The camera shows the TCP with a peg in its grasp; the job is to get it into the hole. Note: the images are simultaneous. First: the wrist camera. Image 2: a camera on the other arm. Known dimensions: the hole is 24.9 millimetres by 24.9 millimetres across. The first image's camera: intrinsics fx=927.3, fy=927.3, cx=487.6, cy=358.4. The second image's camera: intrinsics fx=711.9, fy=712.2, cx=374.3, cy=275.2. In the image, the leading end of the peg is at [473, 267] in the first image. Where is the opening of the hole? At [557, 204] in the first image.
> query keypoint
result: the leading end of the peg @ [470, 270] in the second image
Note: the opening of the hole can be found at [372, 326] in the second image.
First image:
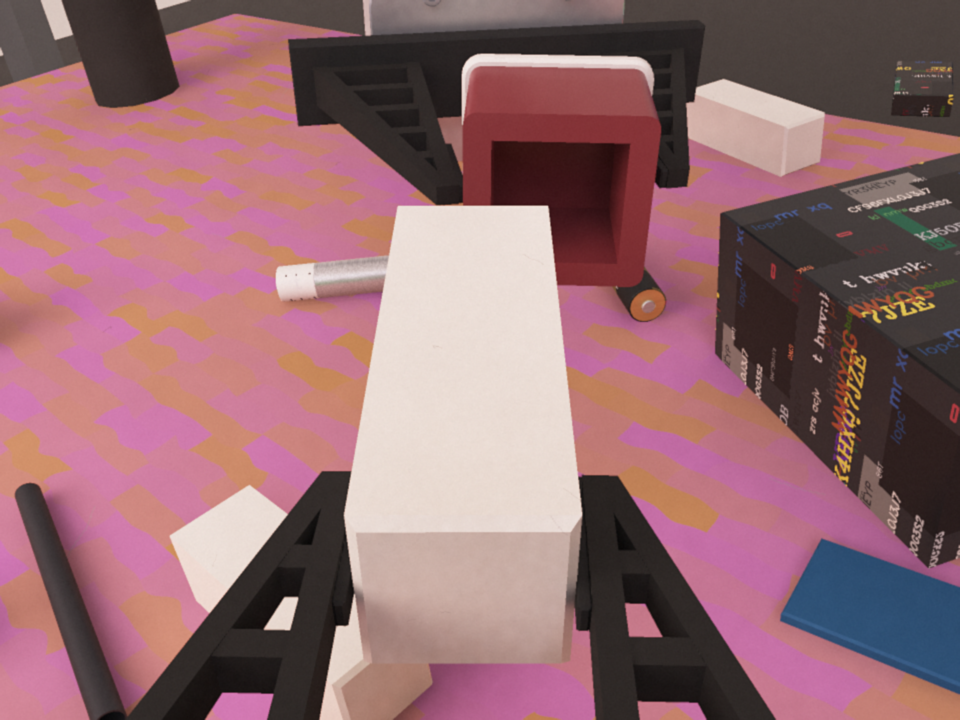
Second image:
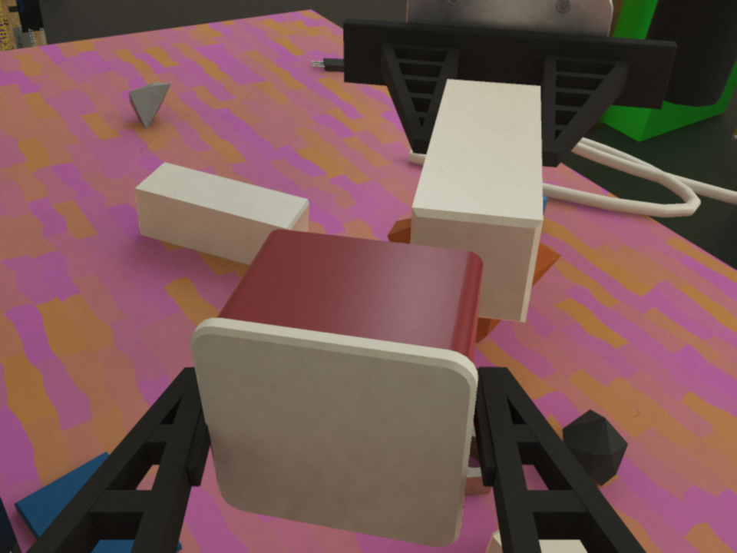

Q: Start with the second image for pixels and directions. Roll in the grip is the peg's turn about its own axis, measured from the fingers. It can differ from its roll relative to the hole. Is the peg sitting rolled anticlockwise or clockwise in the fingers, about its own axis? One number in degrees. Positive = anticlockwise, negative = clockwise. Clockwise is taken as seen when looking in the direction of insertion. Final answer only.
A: 0.0
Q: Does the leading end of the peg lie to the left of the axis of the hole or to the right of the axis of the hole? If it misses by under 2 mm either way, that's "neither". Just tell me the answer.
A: Right
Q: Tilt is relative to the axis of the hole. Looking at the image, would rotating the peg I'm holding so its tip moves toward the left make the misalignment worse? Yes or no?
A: No
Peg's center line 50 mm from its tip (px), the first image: [468, 470]
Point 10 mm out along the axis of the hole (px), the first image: [558, 230]
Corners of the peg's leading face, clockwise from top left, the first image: [406, 209], [539, 209], [536, 320], [413, 320]
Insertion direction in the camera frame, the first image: [0.03, -0.59, 0.81]
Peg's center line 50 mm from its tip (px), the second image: [484, 157]
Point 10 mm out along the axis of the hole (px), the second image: [384, 292]
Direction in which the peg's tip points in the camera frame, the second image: [-0.18, 0.57, -0.80]
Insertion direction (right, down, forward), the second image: [-0.21, 0.57, -0.80]
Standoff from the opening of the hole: 22 mm
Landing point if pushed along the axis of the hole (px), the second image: [457, 342]
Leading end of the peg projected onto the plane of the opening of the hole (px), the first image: [479, 208]
